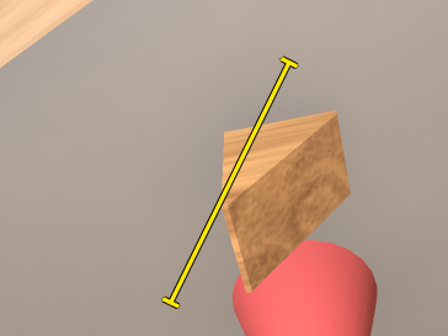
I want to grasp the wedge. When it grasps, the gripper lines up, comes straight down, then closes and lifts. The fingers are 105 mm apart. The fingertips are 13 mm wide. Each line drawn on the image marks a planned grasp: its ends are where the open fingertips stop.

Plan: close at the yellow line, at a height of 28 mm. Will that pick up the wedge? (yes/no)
no
